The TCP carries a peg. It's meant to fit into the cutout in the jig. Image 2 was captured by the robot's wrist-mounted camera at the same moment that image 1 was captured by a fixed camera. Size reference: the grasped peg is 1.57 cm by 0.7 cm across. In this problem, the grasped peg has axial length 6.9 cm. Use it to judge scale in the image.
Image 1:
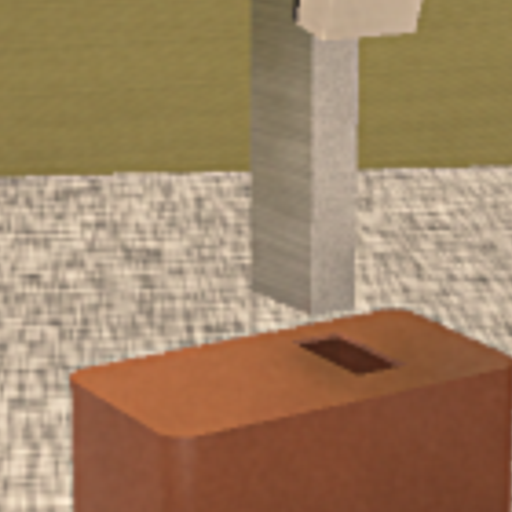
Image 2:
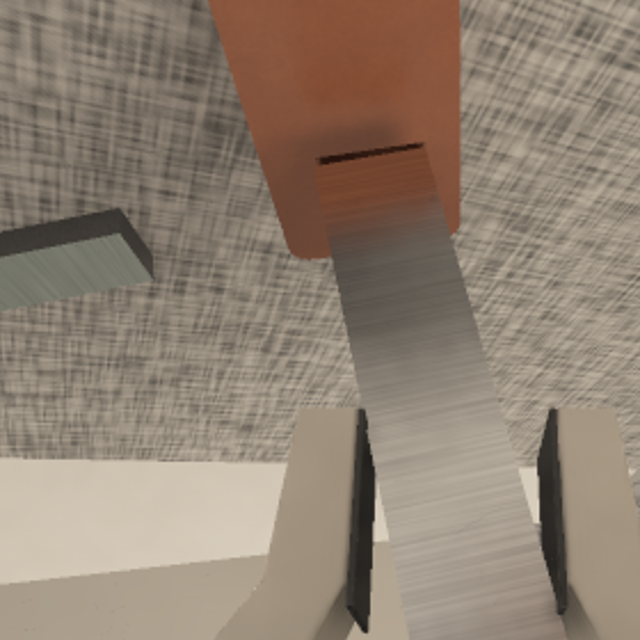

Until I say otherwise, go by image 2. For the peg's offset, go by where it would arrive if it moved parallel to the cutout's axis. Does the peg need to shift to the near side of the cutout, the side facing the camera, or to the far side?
far

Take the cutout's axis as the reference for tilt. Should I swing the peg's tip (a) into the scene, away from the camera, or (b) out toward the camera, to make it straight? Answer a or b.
a

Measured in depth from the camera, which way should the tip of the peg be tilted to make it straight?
Away from the camera

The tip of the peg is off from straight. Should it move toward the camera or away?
away

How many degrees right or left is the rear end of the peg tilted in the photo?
2° right.

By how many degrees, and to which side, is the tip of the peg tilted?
2° to the left
